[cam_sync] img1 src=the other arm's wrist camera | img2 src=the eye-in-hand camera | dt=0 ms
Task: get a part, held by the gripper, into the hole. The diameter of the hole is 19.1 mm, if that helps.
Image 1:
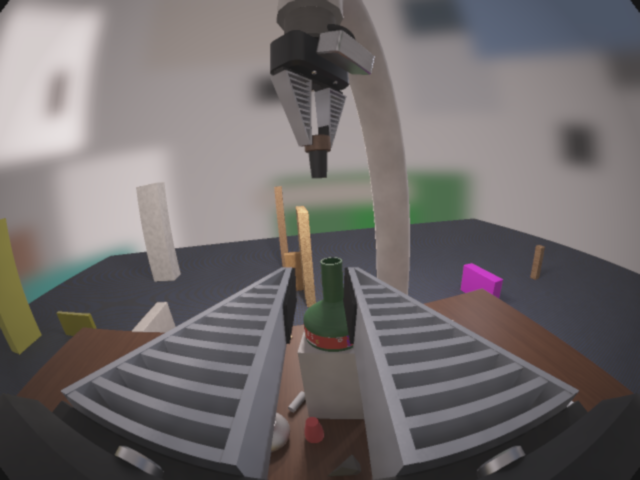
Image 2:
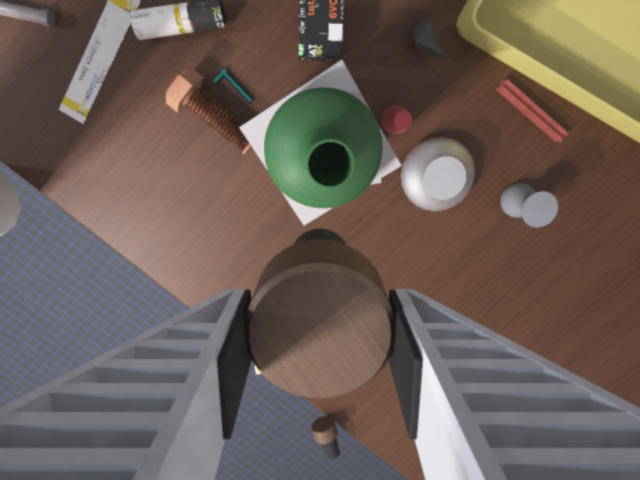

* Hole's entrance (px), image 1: [331, 260]
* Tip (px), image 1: [319, 178]
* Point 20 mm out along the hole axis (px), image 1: [330, 241]
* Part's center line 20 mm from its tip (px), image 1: [318, 158]
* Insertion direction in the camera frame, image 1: [0.07, 0.97, 0.25]
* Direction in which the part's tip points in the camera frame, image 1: [0.05, 0.97, 0.22]
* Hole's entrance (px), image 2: [330, 164]
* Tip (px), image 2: [319, 256]
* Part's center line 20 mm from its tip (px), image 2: [319, 287]
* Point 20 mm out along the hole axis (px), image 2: [333, 171]
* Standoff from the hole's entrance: 80.6 mm
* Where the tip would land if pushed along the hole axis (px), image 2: [313, 196]
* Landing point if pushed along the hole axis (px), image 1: [324, 256]

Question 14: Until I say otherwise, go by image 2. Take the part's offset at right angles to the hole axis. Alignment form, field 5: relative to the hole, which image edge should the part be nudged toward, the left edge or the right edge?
Right edge

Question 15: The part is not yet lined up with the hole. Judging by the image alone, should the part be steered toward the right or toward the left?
Toward the right

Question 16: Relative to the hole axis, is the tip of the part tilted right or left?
Right

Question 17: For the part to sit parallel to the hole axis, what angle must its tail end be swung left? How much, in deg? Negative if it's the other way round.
-2

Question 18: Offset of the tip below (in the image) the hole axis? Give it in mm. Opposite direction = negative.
13.7

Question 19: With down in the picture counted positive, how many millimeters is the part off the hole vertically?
13.7 mm

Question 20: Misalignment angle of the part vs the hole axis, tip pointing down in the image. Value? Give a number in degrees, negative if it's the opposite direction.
0

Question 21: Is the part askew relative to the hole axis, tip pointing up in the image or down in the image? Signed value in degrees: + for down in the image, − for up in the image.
0

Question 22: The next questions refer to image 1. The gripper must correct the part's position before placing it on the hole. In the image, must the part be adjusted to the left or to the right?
To the right

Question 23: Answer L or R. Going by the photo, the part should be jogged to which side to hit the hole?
R
